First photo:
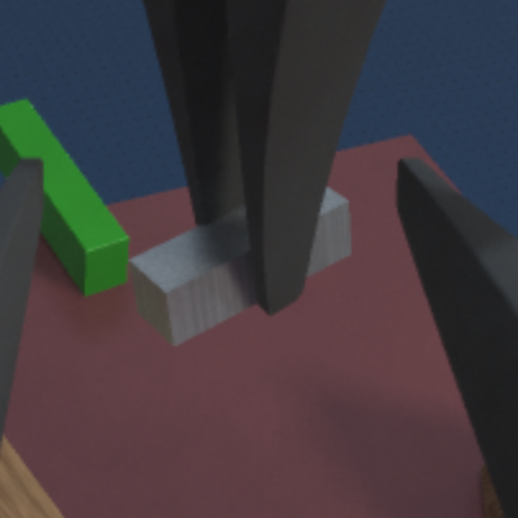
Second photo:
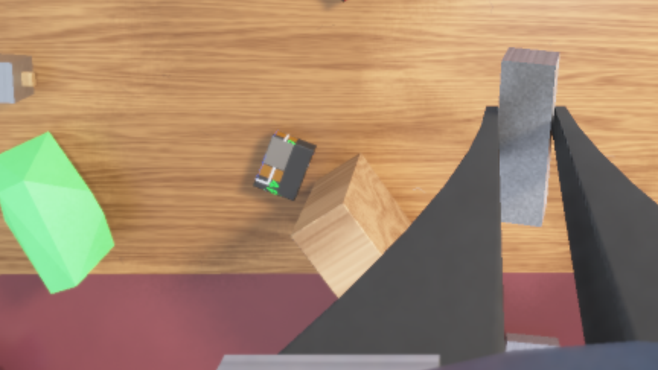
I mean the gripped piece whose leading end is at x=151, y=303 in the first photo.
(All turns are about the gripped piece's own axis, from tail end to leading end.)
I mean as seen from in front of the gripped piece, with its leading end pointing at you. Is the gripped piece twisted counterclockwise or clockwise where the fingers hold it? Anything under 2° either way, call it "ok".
counterclockwise
